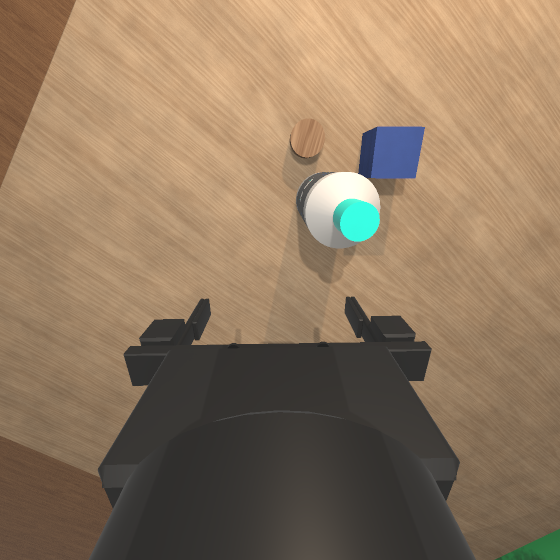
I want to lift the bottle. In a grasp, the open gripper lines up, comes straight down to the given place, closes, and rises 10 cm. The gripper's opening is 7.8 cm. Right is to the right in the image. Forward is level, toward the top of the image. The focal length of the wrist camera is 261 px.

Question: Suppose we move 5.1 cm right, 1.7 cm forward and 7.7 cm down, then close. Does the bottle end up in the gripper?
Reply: No.

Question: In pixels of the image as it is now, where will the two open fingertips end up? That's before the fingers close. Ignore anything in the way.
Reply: (292, 243) and (385, 242)

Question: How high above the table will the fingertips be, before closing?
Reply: 14.4 cm

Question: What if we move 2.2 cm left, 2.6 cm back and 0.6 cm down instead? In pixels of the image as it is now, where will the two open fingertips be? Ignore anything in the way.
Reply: (181, 337) and (303, 335)

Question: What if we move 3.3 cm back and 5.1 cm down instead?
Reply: (229, 312) and (325, 311)
